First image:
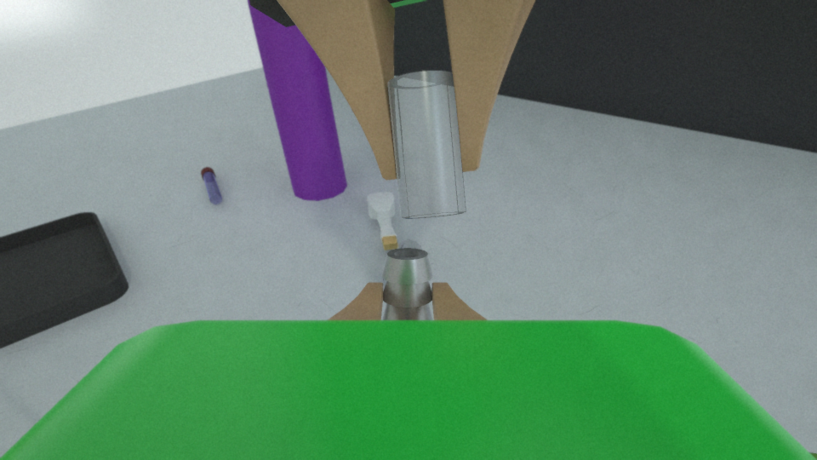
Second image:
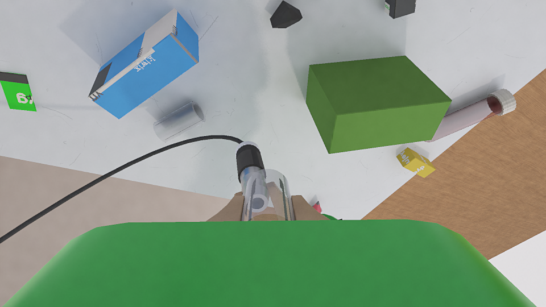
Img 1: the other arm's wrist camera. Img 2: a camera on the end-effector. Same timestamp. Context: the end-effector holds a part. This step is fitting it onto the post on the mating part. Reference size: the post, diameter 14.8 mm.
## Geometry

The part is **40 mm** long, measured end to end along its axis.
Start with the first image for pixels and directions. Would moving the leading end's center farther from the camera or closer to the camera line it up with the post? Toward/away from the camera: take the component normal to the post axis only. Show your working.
The first image: leading end at (433, 215), post at (407, 253)
The second image: leading end at (267, 188), post at (257, 203)
Let g be the gap along the axis, d the offset away from the first image's camera, and s the offset to the right in the first image
s ≈ 7.7 mm
In the first image it looks 11.8 mm out along the axis: 0.96 g + 0.29 d - 0.01 s = 11.8
In the second image it looks -6.0 mm out along the axis: 0.59 g - 0.8 d - 0.09 s = -6.0
Solving: g = 8.5 mm, d = 12.9 mm
Answer: Closer
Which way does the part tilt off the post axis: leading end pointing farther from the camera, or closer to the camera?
Closer
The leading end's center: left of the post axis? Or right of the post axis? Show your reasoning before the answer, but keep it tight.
Leading end at (433, 215), post at (407, 253)
Gap along the axis ≈ 8.5 mm
Pushed straight on, it lands at (433, 241)
Its miss has a component of 25.8 px right
Scale that way ≈ 3.37 px/mm
Offset = 25.8 / 3.37 = 7.7 mm
Answer: Right
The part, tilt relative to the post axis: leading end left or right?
Right
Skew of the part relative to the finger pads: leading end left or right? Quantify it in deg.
0°
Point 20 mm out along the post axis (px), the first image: (407, 183)
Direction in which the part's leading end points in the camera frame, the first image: [0.10, 0.99, 0.09]
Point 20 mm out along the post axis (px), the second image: (261, 228)
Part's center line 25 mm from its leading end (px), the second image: (268, 215)
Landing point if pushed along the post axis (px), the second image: (265, 179)
